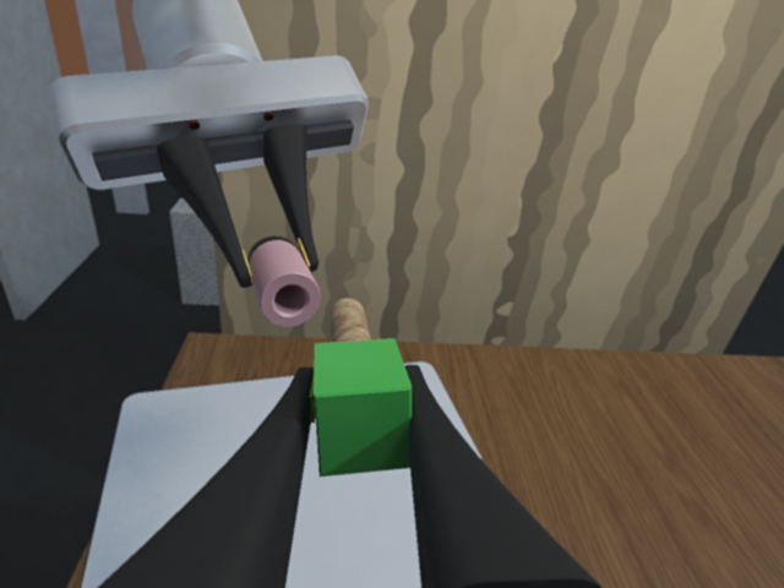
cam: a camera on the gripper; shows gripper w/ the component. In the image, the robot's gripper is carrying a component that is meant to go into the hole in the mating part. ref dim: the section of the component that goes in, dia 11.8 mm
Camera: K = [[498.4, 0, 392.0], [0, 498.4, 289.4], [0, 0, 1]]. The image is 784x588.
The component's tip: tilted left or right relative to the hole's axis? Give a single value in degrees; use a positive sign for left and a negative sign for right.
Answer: -9
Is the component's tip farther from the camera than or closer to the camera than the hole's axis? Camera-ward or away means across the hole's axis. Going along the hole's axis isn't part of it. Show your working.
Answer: Tip at (347, 313), hole at (291, 300)
Gap along the axis ≈ 29.8 mm
Pushed straight in, it lands at (325, 278)
Its miss has a component of 4.5 px closer to the camera
Scale that way ≈ 2.24 px/mm
Offset = 4.5 / 2.24 = 2.0 mm
Final answer: Closer
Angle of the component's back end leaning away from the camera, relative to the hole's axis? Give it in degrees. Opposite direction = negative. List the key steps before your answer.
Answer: Tip at (347, 313)
50 mm back along its center line: (357, 383)
If it were straight, that would be at (401, 403)
The difference has a component of 33.3 px closer to the camera
At about 2.91 px/mm, that's 33.3 / 2.91 = 11.4 mm
Its back end leans asin(11.4 / 50) = 13° that way, so its tip points farther from the camera
Final answer: -13
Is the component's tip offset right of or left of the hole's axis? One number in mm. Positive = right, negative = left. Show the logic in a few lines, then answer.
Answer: Tip at (347, 313), hole at (291, 300)
Gap along the axis ≈ 29.8 mm
Pushed straight in, it lands at (325, 278)
Its miss has a component of 40.9 px right
Scale that way ≈ 2.57 px/mm
Offset = 40.9 / 2.57 = 15.9 mm
Final answer: 15.9
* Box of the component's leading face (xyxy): [331, 299, 362, 327]
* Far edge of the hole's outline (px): (297, 312)
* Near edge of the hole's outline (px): (284, 287)
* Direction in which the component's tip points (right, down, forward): [-0.14, -0.30, 0.94]
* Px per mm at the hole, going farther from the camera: 2.2
